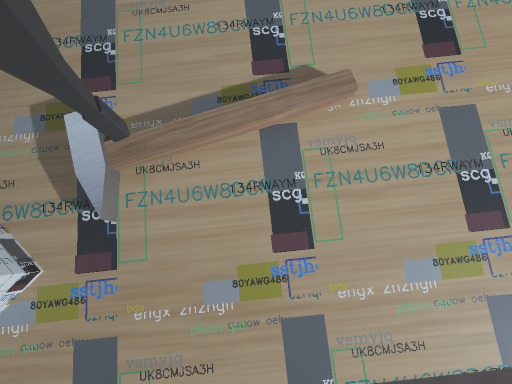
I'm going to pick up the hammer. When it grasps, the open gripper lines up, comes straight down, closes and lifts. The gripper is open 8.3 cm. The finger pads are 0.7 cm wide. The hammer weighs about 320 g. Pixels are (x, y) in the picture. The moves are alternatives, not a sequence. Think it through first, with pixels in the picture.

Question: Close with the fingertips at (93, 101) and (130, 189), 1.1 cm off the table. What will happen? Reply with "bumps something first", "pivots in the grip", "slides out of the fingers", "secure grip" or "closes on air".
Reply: Way in: clear.
The fingers overlap it by 1.1 cm from their tips.
Width at the pads: 5.0 cm
Once gripped, the pads press on it about 10° from head-on.
Weight: about 320 g
Center of mass: (114, 152), 1.7 cm horizontally from the middle of where it's gripped
The pads can hold that.
Answer: secure grip

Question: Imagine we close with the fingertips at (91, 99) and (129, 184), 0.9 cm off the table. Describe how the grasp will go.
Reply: Way in: clear.
The fingers overlap it by 1.4 cm from their tips.
Width at the pads: 5.0 cm
Once gripped, the pads press on it about 10° from head-on.
Weight: about 320 g
Center of mass: (114, 152), 1.7 cm horizontally from the middle of where it's gripped
The pads can hold that.
Answer: It's held firmly, and lifts cleanly.

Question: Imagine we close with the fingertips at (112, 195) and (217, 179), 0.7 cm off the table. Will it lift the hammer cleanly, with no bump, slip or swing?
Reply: Way in: a finger hits the hammer at (90, 187).
Answer: No

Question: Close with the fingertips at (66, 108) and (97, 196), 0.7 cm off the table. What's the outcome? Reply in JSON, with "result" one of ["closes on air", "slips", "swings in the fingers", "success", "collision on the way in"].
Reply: Way in: a finger hits the hammer at (91, 202).
Answer: {"result": "collision on the way in"}

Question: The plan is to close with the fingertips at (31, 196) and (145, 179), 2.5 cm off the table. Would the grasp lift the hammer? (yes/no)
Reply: Way in: clear.
Between the pads: nothing. They close 0.3 cm short of it.
Answer: no

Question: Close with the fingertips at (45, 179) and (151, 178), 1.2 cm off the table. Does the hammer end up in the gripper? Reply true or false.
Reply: Way in: clear.
The fingers overlap it by 1.1 cm from their tips.
Width at the pads: 2.2 cm
Once gripped, the pads press on it about 10° from head-on.
Weight: about 320 g
Center of mass: (114, 152), 2.4 cm horizontally from the middle of where it's gripped
The pads can hold that.
Answer: true
